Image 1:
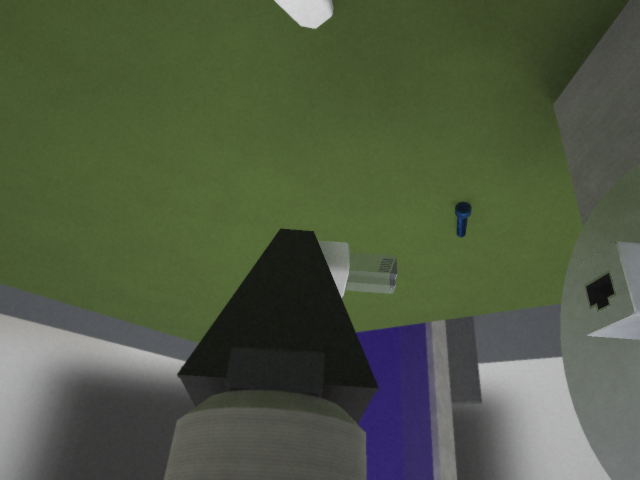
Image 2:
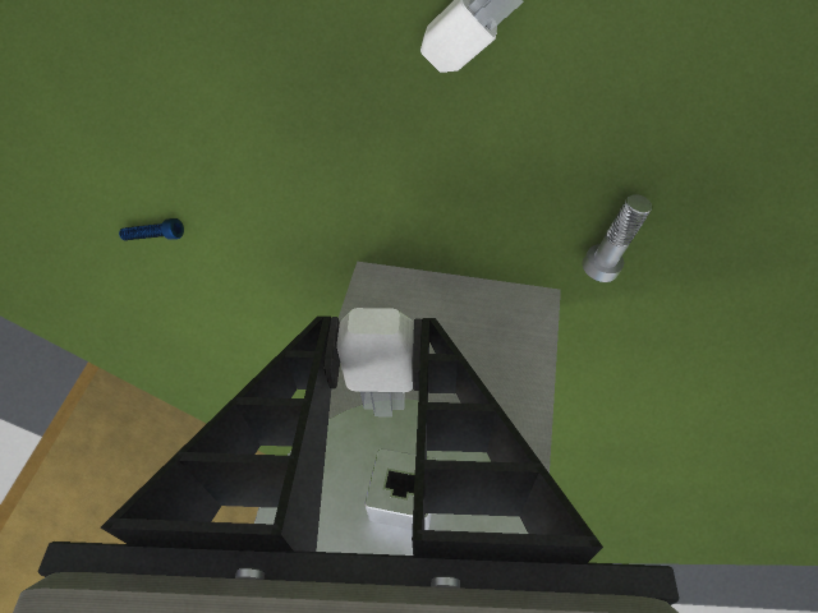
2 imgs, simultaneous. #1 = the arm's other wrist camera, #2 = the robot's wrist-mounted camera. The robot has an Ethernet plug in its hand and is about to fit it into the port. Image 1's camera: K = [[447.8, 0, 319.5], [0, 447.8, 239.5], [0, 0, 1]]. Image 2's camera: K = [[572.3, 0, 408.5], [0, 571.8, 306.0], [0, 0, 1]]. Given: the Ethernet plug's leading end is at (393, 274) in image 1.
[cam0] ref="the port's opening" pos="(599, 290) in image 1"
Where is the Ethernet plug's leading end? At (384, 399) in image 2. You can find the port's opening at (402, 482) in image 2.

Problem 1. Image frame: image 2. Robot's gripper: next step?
Roll the Ethernet plug 9° clockwise, as seen from its back end. Shift the Ethernet plug 2.4 mm right and 1.9 mm to the near side. Then slide it straight in.
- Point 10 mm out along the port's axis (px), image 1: (568, 287)
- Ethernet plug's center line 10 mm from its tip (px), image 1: (361, 272)
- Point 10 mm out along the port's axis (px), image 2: (401, 472)
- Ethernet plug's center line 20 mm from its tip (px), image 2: (379, 364)
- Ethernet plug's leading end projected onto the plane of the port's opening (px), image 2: (395, 477)
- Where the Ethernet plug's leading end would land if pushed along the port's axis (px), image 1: (593, 290)
